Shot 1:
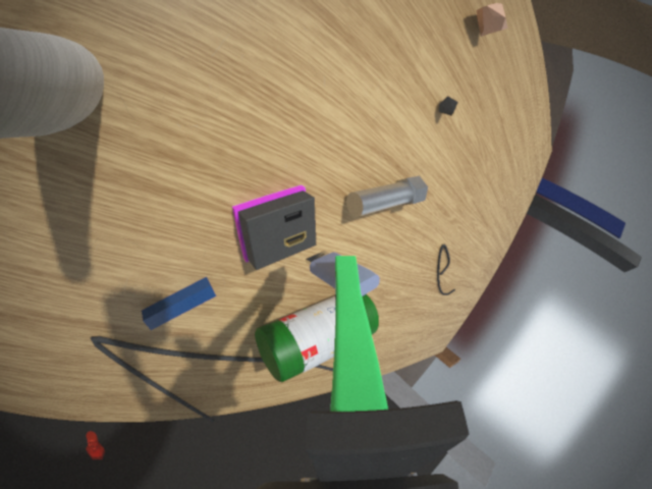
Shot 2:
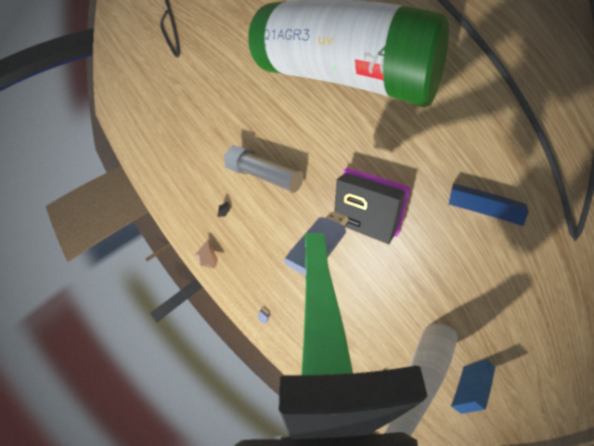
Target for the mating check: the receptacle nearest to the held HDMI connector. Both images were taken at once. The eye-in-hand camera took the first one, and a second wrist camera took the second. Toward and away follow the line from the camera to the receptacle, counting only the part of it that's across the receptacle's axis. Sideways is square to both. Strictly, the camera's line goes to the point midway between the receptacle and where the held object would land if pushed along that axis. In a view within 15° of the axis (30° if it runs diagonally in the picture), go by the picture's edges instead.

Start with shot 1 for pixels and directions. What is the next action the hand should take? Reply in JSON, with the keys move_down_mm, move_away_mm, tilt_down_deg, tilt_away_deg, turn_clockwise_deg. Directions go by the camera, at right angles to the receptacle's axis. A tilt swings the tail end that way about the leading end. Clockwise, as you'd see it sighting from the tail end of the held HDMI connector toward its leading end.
{"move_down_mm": -0.1, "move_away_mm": -0.2, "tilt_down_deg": 7, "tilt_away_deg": 10, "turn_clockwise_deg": 0}
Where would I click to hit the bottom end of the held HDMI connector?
(315, 257)
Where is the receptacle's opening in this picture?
(295, 239)
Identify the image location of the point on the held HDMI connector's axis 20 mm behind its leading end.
(334, 268)
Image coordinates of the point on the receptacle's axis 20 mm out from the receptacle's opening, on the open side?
(311, 254)
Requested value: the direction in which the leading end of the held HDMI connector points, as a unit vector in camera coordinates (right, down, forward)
[-0.57, -0.28, 0.77]
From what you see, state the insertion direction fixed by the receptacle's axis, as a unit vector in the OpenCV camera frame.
[-0.58, -0.47, 0.67]
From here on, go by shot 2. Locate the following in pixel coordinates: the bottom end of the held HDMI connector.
(339, 216)
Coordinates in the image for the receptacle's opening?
(355, 201)
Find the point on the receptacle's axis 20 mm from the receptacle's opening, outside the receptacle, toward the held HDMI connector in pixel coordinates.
(342, 213)
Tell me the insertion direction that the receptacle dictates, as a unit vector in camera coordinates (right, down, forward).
[0.60, -0.47, 0.65]
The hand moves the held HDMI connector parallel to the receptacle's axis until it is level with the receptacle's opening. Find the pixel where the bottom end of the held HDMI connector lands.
(355, 200)
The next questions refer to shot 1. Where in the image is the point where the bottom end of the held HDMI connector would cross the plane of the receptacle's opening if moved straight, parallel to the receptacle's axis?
(295, 239)
